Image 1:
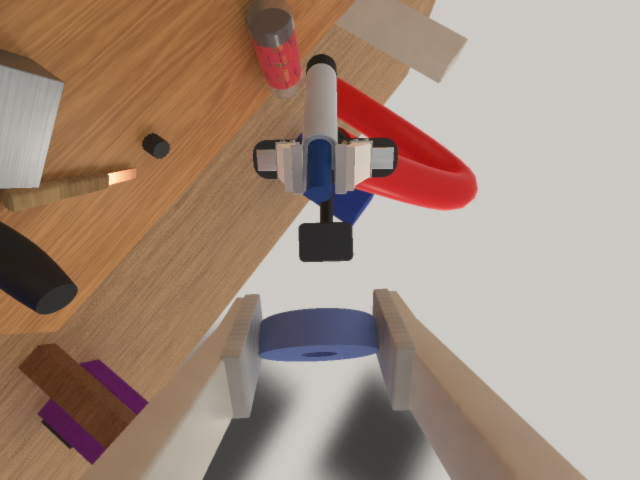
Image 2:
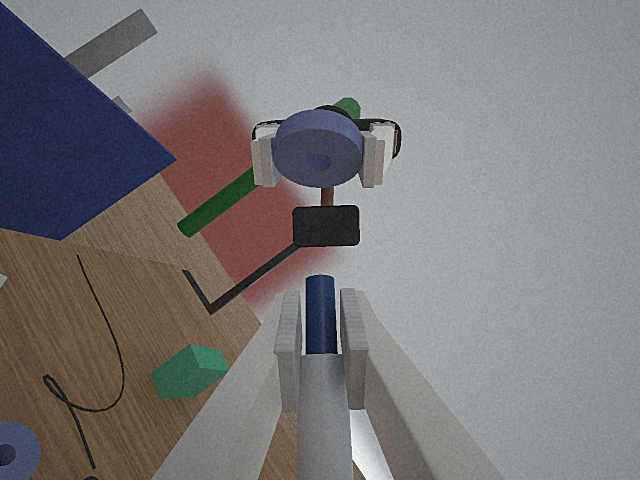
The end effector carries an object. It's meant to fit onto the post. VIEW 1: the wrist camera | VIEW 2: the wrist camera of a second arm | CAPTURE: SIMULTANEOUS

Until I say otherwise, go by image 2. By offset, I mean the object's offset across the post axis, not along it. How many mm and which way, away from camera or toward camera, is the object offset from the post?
3.5 mm toward the camera.
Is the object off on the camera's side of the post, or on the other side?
the camera's side
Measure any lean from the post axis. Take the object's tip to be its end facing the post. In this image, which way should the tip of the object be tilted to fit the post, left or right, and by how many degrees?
Right, 3 degrees
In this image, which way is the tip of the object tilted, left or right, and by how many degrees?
Left, 3 degrees
